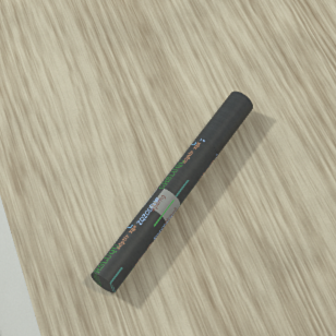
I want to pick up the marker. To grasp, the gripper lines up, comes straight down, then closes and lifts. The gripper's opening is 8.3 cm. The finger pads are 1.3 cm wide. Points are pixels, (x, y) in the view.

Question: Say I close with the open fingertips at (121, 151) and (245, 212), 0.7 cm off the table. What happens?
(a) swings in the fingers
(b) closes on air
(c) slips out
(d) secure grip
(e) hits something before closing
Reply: d
